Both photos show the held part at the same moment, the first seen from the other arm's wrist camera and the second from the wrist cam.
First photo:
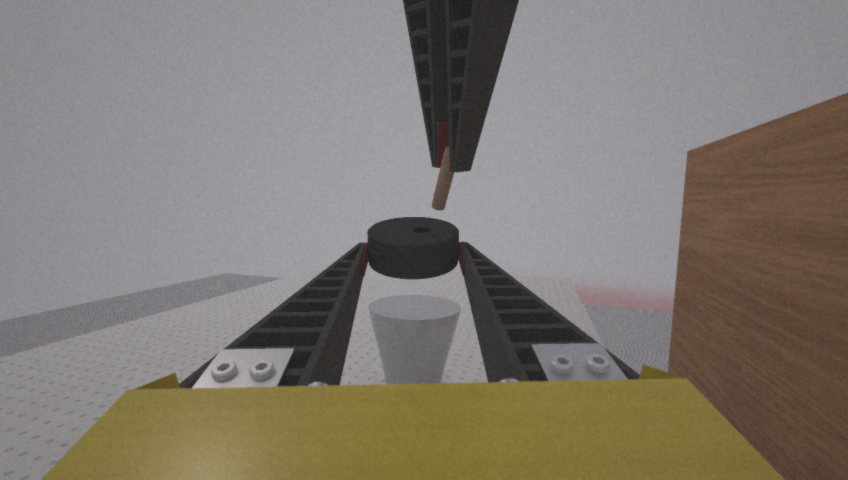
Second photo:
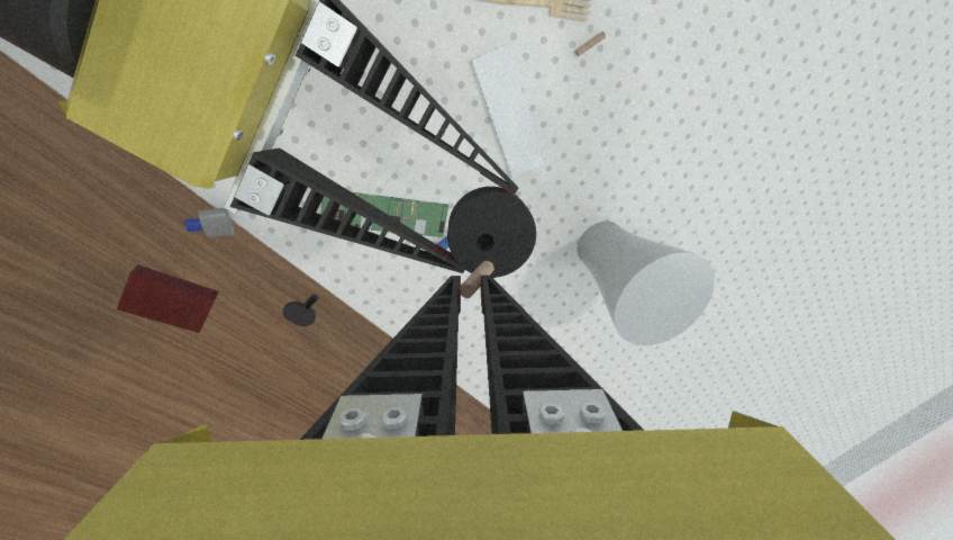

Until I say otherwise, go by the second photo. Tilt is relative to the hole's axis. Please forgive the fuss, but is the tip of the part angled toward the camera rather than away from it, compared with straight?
No
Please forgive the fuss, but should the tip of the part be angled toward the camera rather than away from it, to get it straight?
Yes
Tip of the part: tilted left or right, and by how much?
Right by 20°
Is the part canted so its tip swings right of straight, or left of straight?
Right
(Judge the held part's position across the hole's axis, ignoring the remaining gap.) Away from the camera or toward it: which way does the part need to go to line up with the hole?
toward
